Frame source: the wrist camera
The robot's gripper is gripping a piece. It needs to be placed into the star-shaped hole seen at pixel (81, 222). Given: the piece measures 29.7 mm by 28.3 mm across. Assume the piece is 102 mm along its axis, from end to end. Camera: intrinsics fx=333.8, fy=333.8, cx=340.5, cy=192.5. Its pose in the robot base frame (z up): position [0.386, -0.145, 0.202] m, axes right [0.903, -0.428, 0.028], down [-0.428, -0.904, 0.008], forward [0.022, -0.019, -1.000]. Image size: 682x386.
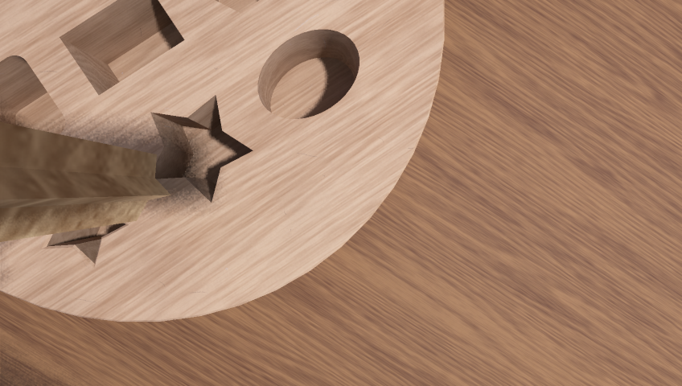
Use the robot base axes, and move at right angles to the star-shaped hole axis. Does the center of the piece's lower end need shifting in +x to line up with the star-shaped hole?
no
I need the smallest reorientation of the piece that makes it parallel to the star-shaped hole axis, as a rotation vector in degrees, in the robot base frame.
[0, 0, 0]
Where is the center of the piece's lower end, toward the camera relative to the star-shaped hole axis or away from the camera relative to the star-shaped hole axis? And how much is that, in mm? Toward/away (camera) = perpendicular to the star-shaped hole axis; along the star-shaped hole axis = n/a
toward, 31.9 mm
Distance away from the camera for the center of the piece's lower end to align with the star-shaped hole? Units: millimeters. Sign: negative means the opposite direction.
+31.9
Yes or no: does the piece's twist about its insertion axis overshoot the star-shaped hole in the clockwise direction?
Yes
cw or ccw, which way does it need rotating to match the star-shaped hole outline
ccw
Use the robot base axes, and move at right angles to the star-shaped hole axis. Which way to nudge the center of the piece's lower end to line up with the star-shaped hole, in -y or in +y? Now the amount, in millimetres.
-y, 2.6 mm
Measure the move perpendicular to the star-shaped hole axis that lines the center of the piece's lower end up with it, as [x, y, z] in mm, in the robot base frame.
[-35.4, -2.6, 0.0]
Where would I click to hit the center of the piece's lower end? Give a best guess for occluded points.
(135,184)
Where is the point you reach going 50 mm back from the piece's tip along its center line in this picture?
(30,181)
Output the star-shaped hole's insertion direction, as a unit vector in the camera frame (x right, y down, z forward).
[-0.03, -0.01, 1.00]
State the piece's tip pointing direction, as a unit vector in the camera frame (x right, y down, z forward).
[-0.03, -0.01, 1.00]
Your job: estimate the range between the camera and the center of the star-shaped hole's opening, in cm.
19.4 cm
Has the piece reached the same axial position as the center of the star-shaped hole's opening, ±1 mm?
no
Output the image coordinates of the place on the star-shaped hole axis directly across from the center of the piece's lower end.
(62,225)
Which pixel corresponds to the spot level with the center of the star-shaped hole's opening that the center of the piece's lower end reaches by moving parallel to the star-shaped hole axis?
(149,184)
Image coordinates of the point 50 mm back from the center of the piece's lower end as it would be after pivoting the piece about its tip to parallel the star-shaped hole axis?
(30,181)
